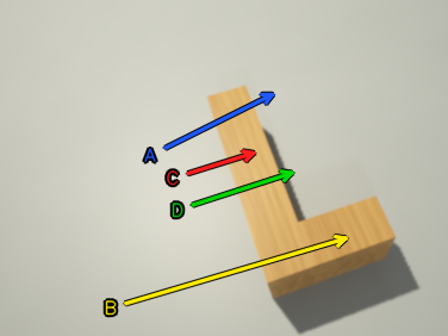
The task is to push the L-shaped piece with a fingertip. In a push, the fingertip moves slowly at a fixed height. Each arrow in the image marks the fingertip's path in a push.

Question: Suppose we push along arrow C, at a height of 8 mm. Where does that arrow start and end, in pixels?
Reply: From [188, 173] to [253, 153]

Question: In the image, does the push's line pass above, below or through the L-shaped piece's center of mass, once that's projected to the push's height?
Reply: Above it

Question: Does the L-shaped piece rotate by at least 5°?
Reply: Yes
